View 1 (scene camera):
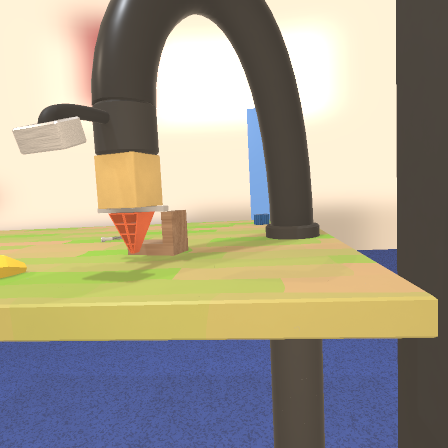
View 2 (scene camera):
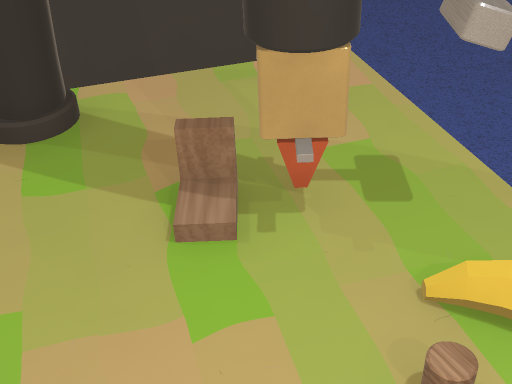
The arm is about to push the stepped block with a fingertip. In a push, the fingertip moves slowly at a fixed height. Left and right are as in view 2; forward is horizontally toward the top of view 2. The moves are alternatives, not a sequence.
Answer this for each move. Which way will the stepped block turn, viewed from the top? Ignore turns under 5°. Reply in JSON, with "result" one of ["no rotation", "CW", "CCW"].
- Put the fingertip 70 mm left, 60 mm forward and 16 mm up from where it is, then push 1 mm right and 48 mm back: {"result": "no rotation"}
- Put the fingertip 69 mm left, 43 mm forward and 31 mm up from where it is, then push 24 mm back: {"result": "no rotation"}
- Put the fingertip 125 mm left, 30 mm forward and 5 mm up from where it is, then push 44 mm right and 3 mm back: {"result": "CW"}
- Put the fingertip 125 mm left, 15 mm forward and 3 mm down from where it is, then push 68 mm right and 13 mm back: {"result": "CW"}
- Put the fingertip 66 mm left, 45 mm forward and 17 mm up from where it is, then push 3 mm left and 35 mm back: {"result": "no rotation"}
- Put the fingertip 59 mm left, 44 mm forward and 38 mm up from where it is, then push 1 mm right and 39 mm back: {"result": "CW"}
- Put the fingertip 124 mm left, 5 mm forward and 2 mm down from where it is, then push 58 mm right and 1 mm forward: {"result": "CW"}
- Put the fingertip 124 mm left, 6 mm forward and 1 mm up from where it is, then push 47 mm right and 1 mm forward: {"result": "CW"}
